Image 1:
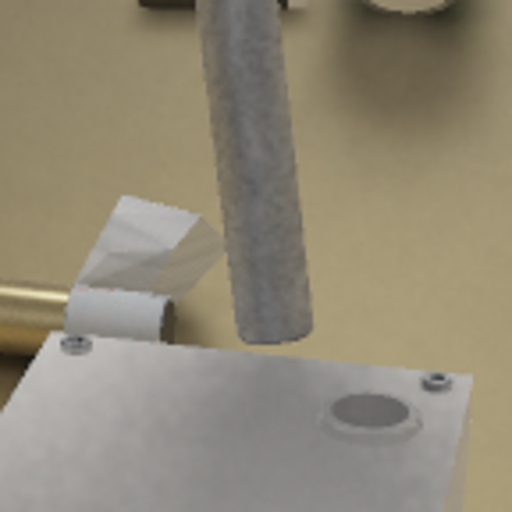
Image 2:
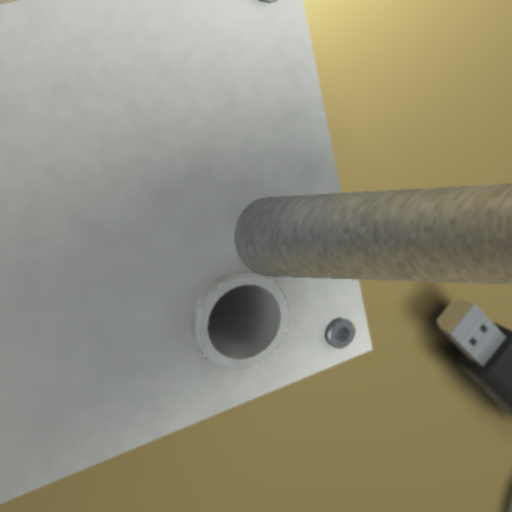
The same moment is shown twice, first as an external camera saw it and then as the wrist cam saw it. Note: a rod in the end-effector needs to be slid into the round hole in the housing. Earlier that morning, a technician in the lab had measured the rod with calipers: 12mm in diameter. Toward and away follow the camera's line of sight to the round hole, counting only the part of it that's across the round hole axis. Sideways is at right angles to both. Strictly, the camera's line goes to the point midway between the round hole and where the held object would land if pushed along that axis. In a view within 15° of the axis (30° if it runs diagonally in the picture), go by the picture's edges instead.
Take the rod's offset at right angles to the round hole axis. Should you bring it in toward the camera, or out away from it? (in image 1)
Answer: In toward the camera
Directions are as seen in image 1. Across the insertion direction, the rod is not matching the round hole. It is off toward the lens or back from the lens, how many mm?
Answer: Back from the lens, 5.4 mm.
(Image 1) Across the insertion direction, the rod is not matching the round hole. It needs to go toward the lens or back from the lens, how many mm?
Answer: Toward the lens, 5.4 mm.
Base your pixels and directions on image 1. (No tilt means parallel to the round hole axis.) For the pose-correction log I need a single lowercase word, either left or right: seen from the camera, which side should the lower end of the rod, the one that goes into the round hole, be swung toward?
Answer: left
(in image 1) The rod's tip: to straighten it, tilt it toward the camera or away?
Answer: Away, by 11°.
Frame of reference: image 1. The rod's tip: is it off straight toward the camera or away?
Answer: Toward, by 11°.
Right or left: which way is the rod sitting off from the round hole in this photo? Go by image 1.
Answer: left
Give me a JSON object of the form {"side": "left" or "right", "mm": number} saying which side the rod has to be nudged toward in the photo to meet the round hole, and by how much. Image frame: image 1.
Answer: {"side": "right", "mm": 15.0}
